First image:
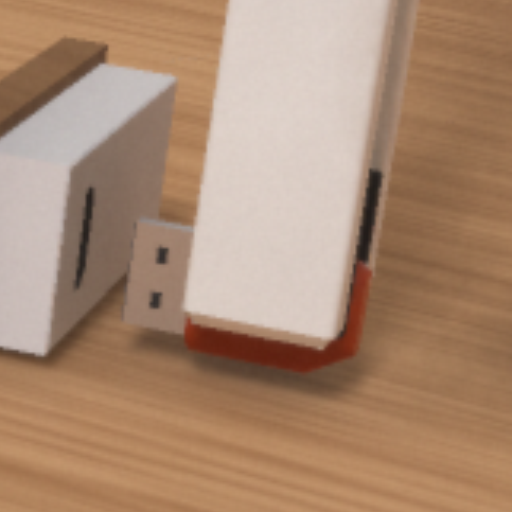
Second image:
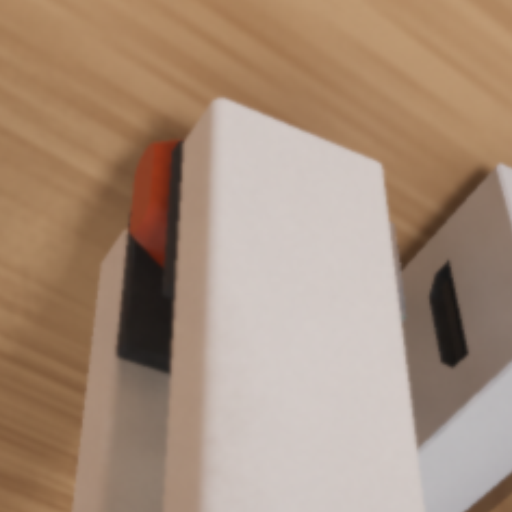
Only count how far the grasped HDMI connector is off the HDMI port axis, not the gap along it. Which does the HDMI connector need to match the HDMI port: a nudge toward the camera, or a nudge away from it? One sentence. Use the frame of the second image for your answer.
It needs a nudge toward the camera.
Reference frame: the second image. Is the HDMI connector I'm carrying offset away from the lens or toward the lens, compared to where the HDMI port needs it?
It's offset away from the lens.
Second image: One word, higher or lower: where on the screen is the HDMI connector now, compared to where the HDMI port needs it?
higher
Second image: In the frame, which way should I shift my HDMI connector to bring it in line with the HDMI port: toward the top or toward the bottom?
bottom
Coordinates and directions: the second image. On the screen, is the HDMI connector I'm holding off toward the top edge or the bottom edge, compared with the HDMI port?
top
